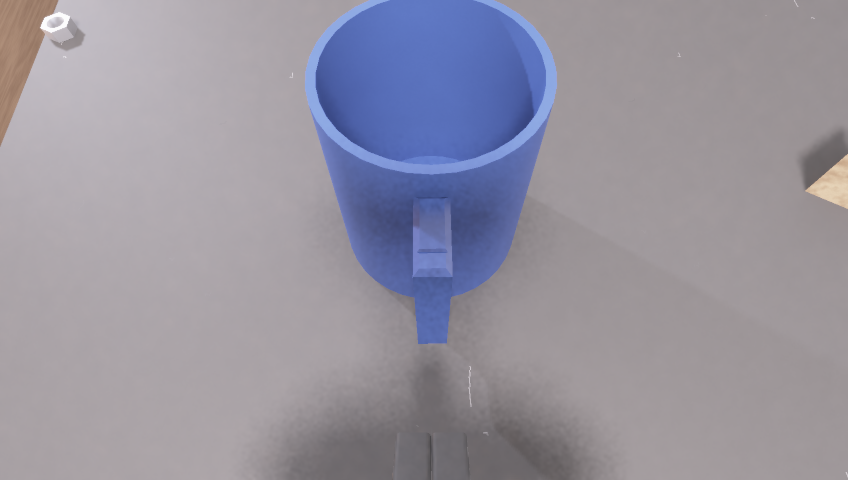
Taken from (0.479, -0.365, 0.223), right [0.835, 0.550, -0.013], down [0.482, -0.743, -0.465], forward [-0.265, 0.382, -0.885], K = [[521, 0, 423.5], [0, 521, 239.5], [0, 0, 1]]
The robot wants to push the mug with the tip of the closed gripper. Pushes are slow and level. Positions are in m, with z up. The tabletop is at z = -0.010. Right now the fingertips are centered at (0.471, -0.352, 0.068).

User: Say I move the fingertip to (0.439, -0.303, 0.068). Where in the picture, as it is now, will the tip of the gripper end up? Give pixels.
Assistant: (430, 259)

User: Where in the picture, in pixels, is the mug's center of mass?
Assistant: (430, 183)

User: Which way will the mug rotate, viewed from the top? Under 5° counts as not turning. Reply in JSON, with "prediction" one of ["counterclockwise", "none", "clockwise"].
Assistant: {"prediction": "none"}
